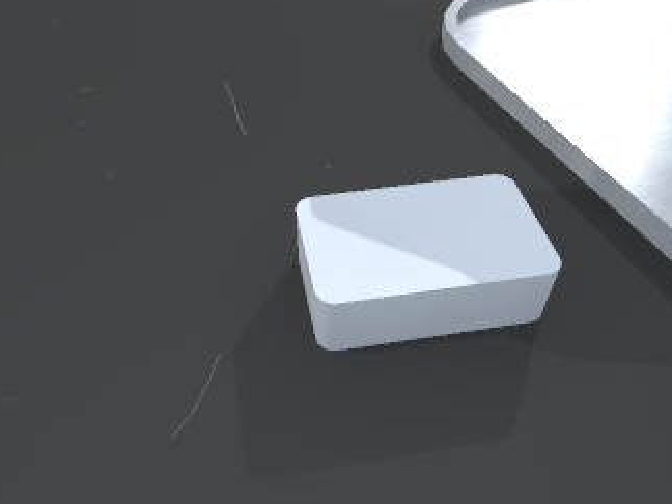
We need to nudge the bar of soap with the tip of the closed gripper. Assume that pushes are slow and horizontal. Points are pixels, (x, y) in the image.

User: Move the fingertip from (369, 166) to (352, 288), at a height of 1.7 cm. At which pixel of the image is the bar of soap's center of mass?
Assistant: (418, 258)

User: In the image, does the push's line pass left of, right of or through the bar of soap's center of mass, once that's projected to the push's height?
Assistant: Left of it

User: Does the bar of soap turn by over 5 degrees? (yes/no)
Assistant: yes
